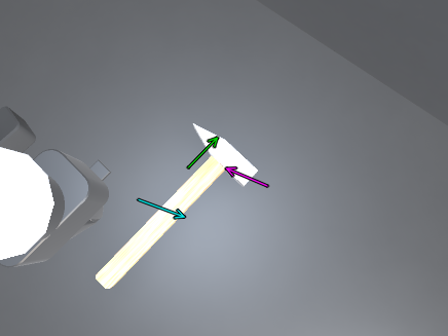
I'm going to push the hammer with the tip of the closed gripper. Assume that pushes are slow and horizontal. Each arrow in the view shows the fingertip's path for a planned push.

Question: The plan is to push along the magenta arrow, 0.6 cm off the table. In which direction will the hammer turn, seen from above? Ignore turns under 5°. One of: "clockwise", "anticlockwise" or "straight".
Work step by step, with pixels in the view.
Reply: The push goes from [267, 185] to [226, 168].
In the view, it goes mostly left.
The center of mass is at [219, 164].
The push's line passes through the center of mass.
Pushing left, through the center of mass, slides it with almost no turn.
Answer: straight
